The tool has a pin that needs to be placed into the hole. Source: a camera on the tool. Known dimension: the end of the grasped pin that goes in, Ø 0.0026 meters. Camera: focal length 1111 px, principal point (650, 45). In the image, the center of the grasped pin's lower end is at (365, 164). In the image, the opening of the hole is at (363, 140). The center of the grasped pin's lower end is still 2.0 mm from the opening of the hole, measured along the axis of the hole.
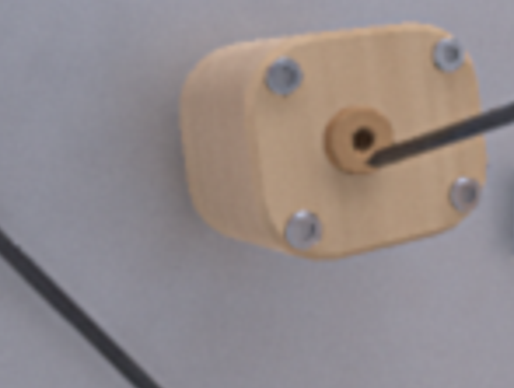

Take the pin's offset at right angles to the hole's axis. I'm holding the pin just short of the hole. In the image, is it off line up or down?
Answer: down
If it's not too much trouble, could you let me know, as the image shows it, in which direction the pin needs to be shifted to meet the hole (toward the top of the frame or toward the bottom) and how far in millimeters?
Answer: Toward the top of the frame, 3.2 mm
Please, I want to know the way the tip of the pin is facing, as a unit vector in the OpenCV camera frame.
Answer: [-0.65, 0.24, 0.72]
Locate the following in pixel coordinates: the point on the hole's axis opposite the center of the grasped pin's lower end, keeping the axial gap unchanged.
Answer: (369, 140)
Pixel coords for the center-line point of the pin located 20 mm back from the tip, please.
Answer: (439, 138)
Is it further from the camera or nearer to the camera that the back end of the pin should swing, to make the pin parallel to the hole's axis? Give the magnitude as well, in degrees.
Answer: 2 degrees nearer
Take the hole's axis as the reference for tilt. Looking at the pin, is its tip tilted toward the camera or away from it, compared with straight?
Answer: toward
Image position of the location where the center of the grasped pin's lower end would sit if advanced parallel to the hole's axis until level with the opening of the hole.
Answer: (359, 163)
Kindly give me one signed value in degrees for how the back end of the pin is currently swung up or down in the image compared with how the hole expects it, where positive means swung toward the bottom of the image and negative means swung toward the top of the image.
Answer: -12°
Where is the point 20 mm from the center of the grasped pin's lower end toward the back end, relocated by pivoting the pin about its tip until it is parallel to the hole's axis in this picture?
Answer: (431, 170)
